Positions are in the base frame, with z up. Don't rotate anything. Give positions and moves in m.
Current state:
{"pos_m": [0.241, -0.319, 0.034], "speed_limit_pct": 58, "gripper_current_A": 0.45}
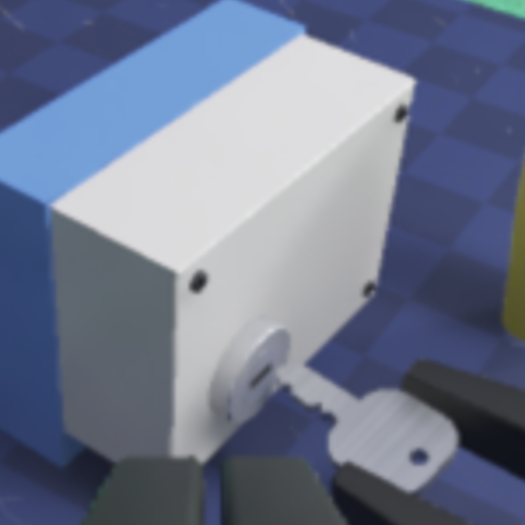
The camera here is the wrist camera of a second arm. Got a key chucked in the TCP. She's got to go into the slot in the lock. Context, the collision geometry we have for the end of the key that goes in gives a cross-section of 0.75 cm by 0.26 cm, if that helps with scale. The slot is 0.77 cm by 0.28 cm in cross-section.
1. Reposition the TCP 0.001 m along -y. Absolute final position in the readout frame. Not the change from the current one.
[0.241, -0.320, 0.034]
